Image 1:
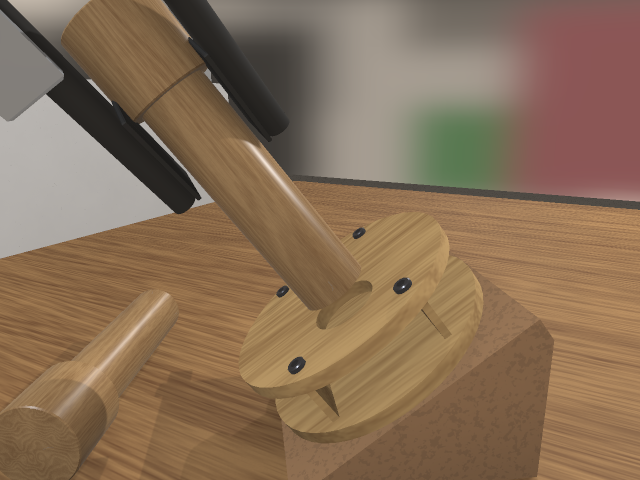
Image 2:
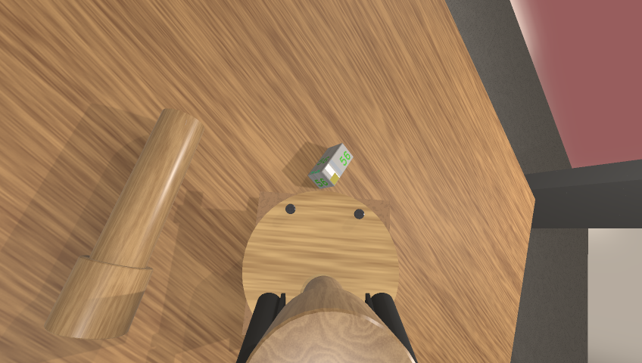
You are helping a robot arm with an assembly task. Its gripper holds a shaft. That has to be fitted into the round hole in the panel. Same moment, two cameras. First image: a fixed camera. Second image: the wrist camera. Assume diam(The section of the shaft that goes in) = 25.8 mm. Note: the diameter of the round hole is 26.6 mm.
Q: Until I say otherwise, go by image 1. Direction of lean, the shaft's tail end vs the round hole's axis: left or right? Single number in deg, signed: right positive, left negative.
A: -1
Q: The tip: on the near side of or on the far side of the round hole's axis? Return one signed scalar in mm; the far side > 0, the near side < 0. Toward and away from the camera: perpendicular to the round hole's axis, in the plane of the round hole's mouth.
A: 0.0
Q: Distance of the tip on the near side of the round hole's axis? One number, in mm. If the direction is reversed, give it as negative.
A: 0.0
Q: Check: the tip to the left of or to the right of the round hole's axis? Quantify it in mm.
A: 1.4 mm right
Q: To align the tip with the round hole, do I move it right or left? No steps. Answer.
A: Left
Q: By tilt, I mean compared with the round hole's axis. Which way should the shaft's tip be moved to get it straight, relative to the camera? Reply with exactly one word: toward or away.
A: away
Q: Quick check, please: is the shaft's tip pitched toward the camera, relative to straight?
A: Yes
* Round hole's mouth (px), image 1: (343, 304)
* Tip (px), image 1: (333, 286)
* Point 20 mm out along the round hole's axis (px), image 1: (312, 266)
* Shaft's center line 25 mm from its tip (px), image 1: (292, 237)
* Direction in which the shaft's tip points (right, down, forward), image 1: [0.61, 0.74, 0.26]
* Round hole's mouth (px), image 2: (321, 295)
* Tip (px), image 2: (323, 298)
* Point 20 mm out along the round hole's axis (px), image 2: (321, 302)
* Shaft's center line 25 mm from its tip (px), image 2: (324, 306)
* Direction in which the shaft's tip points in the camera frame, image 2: [0.00, 0.26, 0.97]
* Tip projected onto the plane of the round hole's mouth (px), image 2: (323, 295)
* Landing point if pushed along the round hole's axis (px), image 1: (346, 301)
